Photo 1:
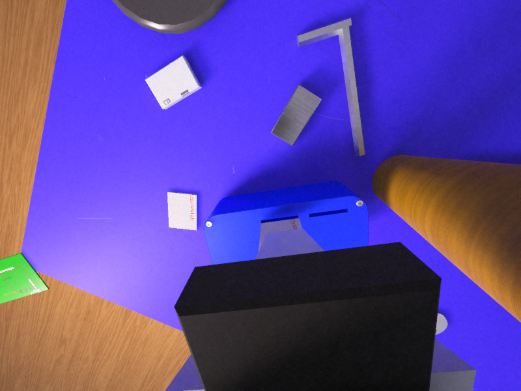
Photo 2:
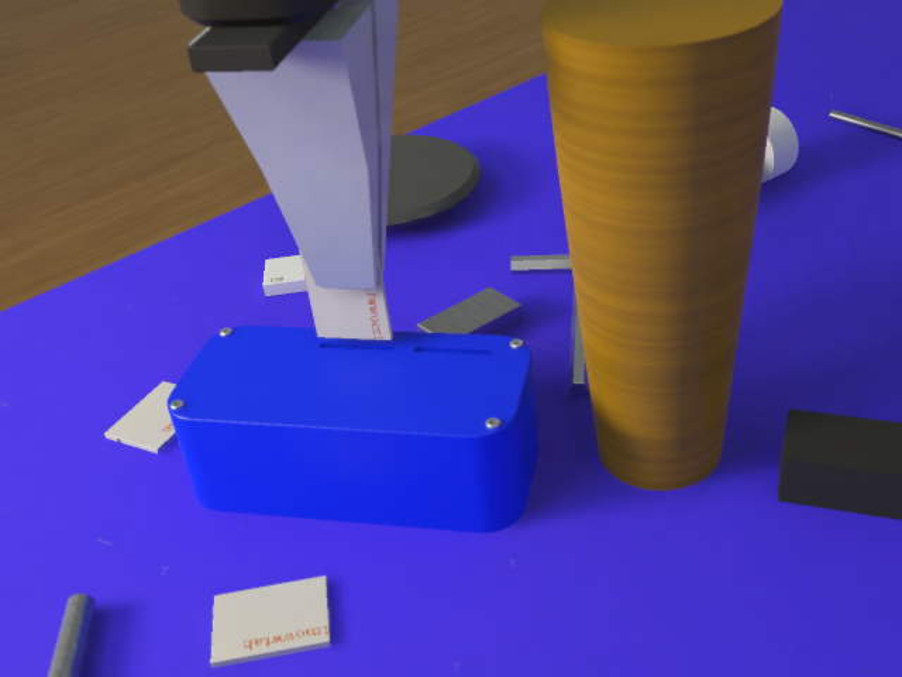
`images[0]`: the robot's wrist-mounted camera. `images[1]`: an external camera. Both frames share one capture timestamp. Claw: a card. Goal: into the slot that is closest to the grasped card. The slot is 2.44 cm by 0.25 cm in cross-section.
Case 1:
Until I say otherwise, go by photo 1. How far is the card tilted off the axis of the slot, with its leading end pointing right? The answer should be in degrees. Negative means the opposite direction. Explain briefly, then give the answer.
Leading end at [280, 222]
10 mm back along its center line: [280, 229]
If it were straight, that would be at [280, 229]
The difference has a component of 0.0 px left
At about 1.71 px/mm, that's 0.0 / 1.71 = 0.0 mm
Its tail end leans asin(0.0 / 10) = 0° that way
So: 0
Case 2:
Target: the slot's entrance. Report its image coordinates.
[279, 219]
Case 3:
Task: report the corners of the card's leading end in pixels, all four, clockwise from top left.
[261, 223], [298, 218], [299, 221], [261, 226]
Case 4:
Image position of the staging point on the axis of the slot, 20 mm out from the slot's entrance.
[281, 234]
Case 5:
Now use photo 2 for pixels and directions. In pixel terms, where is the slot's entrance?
[356, 346]
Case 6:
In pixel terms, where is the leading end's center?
[355, 337]
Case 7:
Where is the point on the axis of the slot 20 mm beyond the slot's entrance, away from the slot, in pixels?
[346, 293]
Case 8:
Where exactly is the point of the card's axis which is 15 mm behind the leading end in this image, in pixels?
[347, 296]
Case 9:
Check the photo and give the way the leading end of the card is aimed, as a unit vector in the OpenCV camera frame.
[0.11, 0.82, 0.56]
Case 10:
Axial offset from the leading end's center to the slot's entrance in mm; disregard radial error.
3.7 mm
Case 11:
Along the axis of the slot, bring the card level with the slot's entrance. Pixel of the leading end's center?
[357, 346]
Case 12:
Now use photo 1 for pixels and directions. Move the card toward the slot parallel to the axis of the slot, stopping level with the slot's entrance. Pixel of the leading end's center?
[279, 219]
